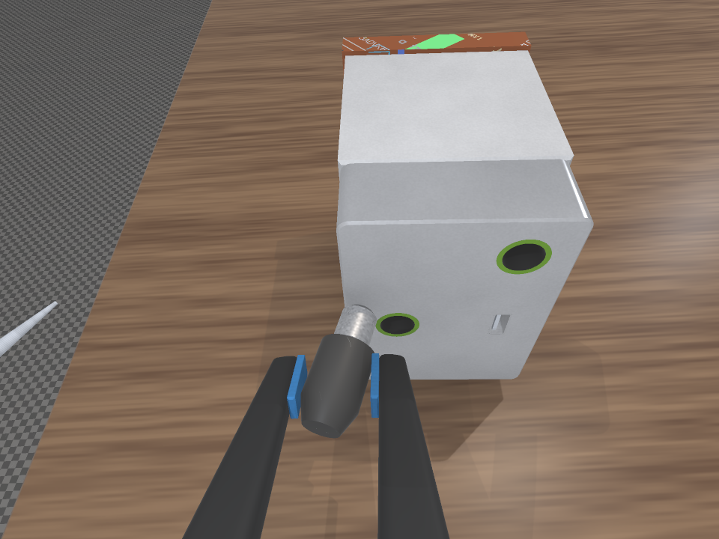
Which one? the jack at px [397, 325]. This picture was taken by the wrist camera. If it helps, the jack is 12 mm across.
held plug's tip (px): (361, 311)
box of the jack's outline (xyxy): [380, 315, 414, 334]
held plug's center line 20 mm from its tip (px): (342, 367)
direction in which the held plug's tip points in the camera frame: [0.28, -0.76, 0.59]
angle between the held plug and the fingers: 28.0 deg
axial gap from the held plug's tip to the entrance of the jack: 4.1 mm
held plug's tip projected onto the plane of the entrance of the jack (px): (361, 301)
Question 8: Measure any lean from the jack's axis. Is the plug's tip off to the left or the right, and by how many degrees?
The right, 15.4°
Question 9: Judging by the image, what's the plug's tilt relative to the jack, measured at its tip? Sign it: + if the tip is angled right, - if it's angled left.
15.4°
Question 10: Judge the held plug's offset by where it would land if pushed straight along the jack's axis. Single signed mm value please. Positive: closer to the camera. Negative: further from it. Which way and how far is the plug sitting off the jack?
14.6
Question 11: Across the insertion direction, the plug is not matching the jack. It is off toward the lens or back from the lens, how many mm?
Toward the lens, 14.6 mm.
